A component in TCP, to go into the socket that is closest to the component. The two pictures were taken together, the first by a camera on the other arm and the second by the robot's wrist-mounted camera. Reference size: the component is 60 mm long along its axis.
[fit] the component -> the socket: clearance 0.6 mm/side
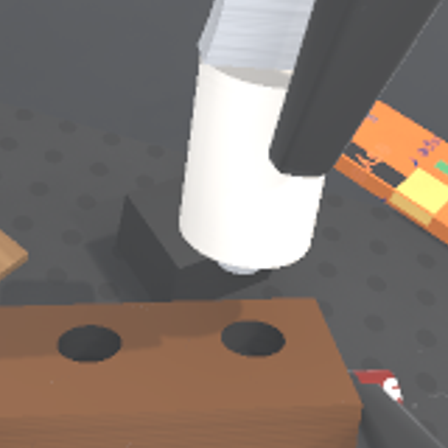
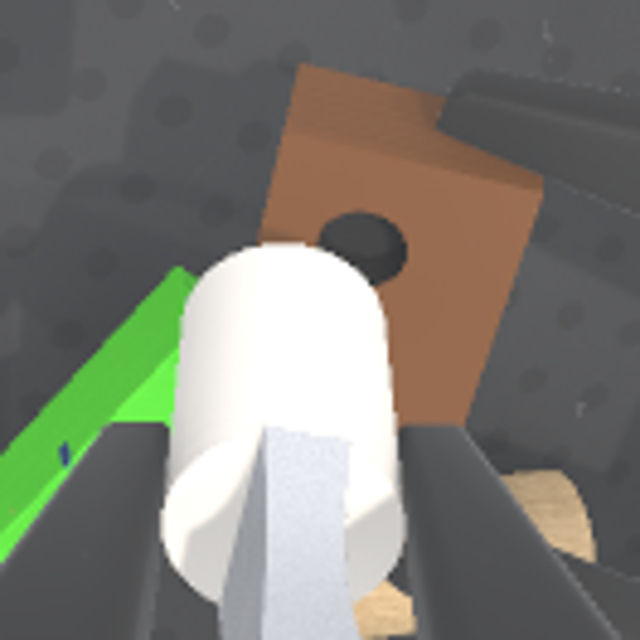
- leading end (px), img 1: (239, 260)
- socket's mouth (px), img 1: (252, 338)
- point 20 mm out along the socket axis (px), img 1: (259, 228)
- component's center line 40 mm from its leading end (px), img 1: (278, 35)
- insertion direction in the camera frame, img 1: [-0.01, 0.92, 0.38]
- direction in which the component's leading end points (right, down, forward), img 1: [-0.09, 0.87, 0.48]
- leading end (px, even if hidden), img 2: (283, 297)
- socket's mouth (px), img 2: (361, 249)
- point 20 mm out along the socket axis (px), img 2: (346, 361)
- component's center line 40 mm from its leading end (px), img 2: (283, 559)
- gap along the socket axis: 10.2 mm
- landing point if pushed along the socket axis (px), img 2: (293, 244)
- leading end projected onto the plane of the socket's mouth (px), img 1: (236, 312)

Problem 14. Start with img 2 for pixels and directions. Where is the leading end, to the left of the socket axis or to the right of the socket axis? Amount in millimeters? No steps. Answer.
left, 7.8 mm

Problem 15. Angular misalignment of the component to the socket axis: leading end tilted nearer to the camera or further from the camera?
further

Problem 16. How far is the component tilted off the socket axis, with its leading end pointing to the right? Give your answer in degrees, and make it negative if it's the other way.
-6.6

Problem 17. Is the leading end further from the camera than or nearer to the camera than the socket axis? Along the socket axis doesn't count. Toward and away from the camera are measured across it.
further
